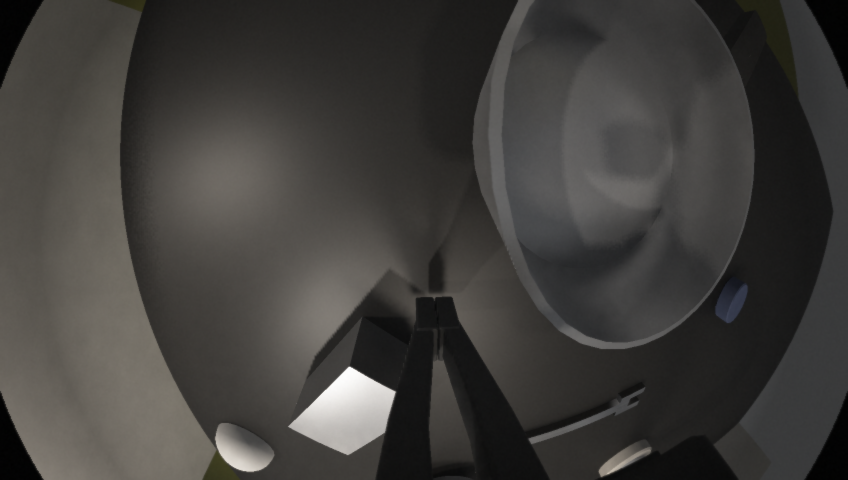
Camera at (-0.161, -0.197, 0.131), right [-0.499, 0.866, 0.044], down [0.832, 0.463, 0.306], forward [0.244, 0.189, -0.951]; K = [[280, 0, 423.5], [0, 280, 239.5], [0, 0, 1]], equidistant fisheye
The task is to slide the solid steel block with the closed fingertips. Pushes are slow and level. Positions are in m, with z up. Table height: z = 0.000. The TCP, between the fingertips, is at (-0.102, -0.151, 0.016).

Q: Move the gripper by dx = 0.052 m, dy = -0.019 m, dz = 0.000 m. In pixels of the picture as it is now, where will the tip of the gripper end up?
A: (355, 365)

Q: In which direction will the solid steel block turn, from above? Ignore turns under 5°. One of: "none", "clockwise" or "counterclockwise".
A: counterclockwise

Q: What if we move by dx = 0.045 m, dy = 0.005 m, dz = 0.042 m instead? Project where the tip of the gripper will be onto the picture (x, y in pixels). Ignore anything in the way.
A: (398, 435)

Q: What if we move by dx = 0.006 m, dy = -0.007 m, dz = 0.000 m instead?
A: (415, 315)
